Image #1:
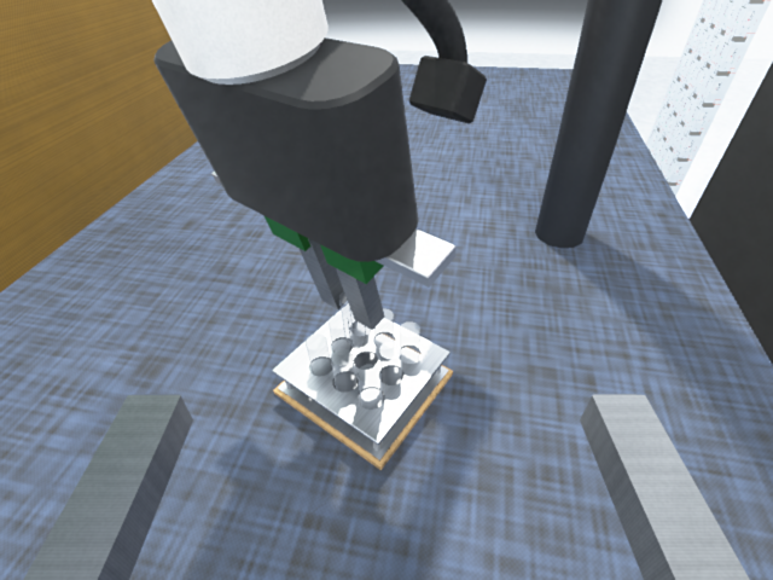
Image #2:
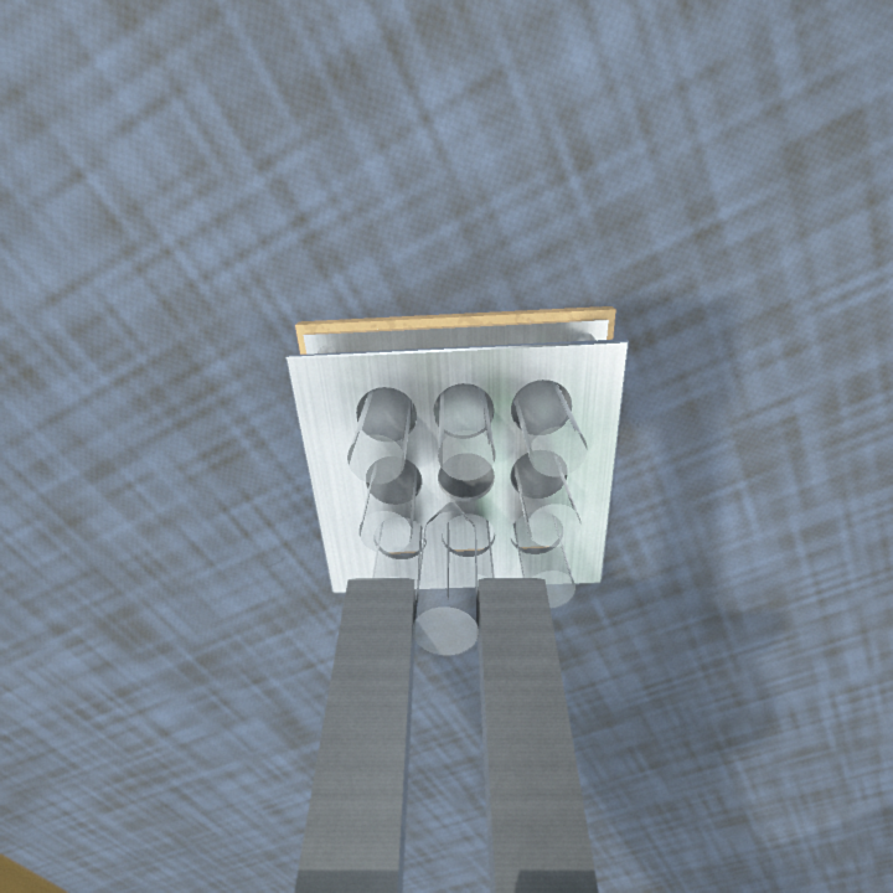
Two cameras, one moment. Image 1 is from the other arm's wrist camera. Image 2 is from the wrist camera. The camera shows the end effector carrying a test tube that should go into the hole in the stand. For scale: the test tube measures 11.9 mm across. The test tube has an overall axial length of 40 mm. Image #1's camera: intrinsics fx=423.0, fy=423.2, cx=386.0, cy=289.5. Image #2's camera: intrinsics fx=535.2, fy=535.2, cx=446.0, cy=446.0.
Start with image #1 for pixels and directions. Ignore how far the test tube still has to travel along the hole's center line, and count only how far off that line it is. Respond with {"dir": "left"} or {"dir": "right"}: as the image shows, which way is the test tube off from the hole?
{"dir": "left"}
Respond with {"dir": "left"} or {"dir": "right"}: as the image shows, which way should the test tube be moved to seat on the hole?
{"dir": "right"}
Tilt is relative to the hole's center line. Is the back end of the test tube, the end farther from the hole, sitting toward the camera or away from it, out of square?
Away from it
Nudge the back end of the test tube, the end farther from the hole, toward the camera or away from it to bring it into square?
Toward the camera
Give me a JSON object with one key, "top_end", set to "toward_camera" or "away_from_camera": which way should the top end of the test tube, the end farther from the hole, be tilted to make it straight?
{"top_end": "toward_camera"}
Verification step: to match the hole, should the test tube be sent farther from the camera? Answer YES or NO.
NO
